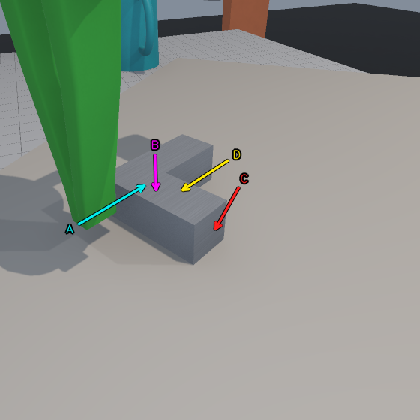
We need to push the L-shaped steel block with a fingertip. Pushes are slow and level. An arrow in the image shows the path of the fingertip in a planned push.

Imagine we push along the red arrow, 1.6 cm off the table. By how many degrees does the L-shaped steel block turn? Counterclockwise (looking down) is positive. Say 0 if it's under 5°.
-22
